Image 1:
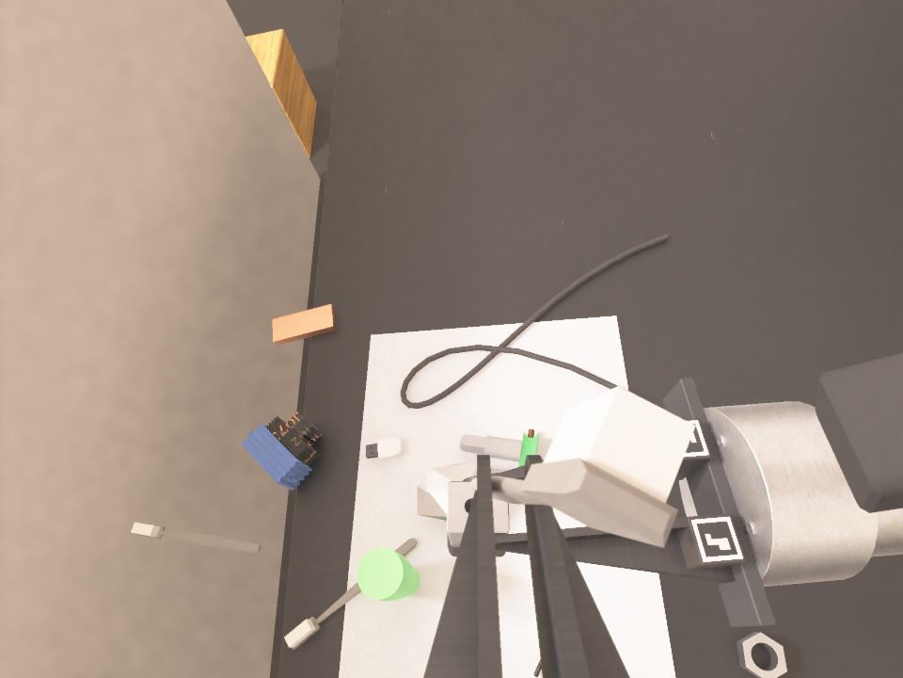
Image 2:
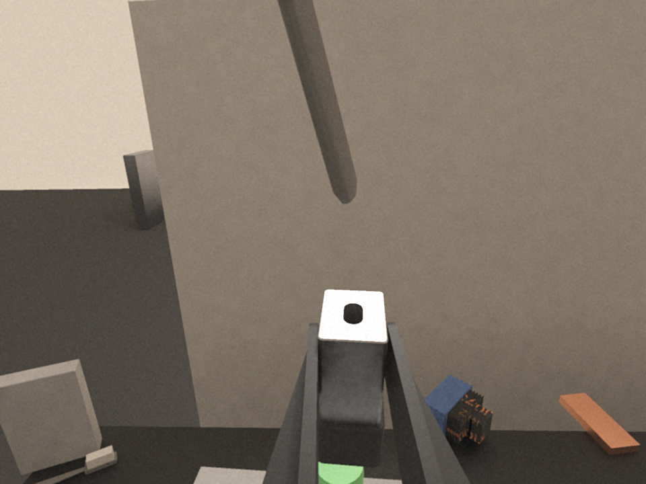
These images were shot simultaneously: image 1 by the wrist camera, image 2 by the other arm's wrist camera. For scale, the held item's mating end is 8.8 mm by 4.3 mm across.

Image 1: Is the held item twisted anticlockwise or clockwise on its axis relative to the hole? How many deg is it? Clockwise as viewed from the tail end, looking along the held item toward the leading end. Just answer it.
clockwise, 27°

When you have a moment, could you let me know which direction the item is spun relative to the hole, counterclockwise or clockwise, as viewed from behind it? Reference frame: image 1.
Clockwise

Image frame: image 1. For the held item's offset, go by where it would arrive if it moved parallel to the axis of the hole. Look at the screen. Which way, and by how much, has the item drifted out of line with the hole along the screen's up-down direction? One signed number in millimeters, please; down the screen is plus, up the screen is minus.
+2.1 mm

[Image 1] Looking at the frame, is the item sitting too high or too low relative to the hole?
Too low

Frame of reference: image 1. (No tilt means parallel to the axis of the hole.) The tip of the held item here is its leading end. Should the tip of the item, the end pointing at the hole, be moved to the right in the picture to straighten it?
Yes

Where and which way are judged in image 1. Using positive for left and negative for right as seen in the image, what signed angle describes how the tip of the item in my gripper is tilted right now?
5°

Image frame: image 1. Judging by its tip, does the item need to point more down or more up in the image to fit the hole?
down

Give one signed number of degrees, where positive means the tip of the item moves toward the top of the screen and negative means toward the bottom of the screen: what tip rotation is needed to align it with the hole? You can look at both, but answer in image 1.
-15

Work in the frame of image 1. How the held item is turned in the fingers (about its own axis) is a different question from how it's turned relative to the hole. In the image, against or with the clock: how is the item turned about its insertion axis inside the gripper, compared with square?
with the clock

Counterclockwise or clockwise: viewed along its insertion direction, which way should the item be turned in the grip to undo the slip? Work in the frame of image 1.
It should be turned counterclockwise in the grip.

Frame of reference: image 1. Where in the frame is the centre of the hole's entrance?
[477, 506]

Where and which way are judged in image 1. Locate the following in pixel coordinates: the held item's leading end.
[482, 487]

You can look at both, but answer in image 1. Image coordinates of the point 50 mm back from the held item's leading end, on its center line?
[504, 489]

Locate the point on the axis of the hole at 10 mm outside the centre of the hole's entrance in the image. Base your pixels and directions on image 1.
[478, 500]

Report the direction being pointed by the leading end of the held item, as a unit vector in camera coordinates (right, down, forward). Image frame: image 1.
[-0.05, 0.26, 0.96]

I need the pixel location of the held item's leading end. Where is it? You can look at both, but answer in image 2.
[348, 199]

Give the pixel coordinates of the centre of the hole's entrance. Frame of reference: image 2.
[353, 313]

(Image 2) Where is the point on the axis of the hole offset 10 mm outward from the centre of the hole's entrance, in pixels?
[354, 286]

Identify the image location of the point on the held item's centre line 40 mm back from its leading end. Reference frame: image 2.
[303, 28]

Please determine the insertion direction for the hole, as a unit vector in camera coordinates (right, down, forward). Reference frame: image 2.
[0.01, 0.88, 0.47]

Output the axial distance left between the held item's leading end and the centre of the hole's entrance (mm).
38.0 mm

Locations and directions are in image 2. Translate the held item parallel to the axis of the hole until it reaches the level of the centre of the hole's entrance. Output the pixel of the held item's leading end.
[346, 315]

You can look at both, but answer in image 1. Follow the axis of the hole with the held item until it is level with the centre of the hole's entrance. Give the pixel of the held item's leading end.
[480, 511]

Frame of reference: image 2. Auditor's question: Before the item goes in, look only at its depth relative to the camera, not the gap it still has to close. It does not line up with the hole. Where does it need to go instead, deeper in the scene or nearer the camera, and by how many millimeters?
Deeper in the scene, 1.1 mm

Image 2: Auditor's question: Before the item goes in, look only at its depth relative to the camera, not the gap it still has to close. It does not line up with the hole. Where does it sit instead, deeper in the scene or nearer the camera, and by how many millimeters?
Nearer the camera, 1.1 mm

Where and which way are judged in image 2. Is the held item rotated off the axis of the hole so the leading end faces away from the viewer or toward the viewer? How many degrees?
away, 5°

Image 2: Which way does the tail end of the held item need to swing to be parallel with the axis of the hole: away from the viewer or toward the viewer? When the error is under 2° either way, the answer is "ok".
away
